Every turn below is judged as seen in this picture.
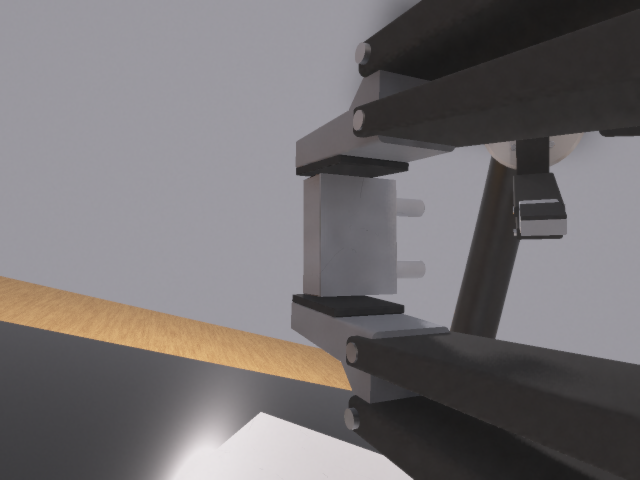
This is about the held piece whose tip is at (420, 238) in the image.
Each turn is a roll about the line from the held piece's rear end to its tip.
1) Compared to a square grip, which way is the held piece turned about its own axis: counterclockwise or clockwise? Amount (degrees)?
4° counterclockwise
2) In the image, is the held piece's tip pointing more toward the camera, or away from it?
away
